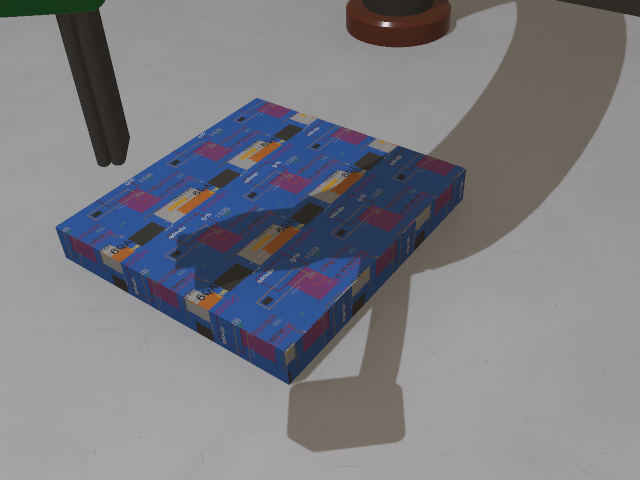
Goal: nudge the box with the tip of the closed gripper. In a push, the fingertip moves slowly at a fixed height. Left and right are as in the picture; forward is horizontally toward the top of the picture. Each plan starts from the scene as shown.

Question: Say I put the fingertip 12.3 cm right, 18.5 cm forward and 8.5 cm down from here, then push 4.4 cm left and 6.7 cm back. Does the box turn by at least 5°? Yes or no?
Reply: No

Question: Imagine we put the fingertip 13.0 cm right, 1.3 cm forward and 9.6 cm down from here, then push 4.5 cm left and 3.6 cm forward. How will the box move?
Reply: It slides along with almost no turn.

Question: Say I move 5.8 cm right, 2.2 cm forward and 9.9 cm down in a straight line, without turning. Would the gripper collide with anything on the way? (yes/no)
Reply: yes

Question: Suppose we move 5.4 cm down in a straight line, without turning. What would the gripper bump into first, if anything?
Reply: Nothing

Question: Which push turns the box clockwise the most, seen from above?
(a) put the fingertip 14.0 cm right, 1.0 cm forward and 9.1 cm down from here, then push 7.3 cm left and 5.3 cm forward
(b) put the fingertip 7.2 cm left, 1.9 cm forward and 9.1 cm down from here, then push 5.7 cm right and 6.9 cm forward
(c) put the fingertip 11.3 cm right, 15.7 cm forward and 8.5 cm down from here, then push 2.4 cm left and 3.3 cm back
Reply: (b)

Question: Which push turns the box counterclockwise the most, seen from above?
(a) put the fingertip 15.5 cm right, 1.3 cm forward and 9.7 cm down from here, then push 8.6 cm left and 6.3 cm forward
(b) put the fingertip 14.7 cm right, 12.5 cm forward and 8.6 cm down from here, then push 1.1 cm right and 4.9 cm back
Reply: (a)

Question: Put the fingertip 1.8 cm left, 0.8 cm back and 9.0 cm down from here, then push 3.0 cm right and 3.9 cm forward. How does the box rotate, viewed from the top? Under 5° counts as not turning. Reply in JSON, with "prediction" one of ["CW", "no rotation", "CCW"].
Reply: {"prediction": "no rotation"}

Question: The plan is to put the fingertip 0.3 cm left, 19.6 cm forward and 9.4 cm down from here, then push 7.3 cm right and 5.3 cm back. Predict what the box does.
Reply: It slides, and turns clockwise by about 25° (seen from above).

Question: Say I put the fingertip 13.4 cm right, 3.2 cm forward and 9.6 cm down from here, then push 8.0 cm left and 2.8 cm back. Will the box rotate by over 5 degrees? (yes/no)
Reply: yes
